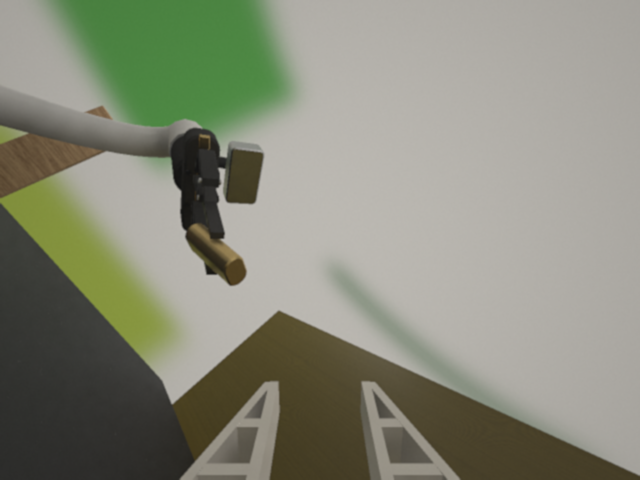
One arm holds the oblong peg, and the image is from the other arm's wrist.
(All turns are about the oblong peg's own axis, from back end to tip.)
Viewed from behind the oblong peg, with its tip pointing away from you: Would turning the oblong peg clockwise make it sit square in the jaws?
no

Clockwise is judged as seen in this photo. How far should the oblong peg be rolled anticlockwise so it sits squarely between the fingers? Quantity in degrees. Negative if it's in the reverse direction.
-25
